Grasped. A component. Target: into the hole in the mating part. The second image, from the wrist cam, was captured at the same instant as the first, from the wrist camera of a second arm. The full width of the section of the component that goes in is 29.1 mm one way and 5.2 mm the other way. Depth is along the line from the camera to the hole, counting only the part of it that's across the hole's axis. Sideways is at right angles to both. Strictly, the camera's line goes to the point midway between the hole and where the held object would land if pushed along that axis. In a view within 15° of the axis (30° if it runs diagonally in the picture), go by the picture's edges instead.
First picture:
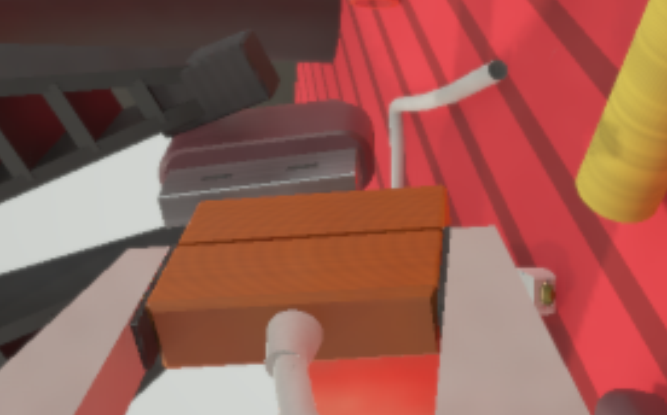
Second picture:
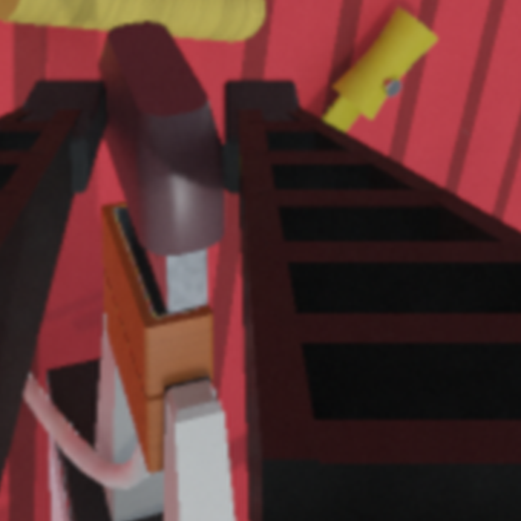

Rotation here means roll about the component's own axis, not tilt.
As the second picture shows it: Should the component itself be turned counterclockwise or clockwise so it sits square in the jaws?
Clockwise
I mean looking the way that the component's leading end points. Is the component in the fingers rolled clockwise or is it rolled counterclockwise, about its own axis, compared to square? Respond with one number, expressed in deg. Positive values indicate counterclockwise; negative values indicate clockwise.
18
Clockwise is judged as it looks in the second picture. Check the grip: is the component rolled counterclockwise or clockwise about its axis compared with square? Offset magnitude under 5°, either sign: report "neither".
Counterclockwise
